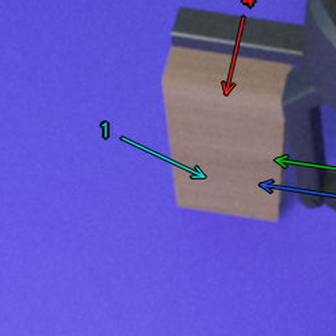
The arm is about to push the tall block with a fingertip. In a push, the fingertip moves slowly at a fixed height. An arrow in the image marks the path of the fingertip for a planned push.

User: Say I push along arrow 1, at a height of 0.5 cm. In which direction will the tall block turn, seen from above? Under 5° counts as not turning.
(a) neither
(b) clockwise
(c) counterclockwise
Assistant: a
